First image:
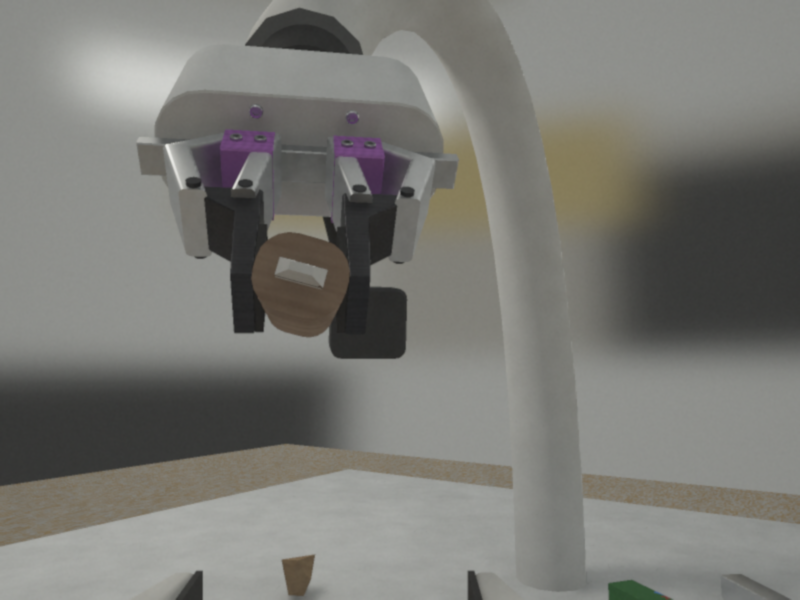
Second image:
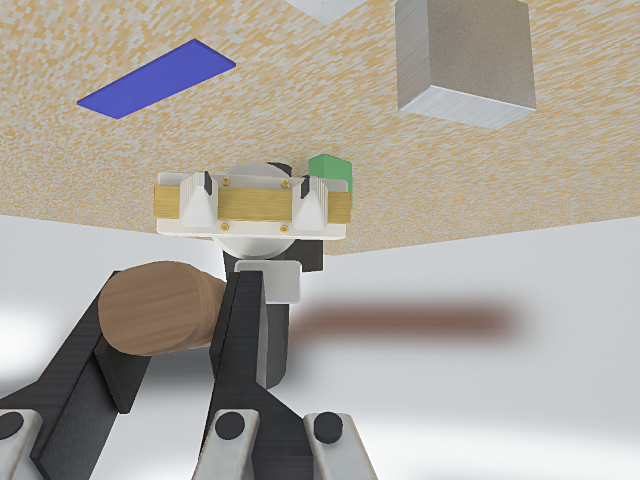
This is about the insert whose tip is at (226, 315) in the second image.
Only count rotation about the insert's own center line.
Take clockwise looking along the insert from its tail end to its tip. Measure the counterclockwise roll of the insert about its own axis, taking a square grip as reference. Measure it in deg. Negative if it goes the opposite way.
14

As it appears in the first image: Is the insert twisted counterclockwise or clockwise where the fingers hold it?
clockwise

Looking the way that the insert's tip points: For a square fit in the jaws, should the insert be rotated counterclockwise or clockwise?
clockwise

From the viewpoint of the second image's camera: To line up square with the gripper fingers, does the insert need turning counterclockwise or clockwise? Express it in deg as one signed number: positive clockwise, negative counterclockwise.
14
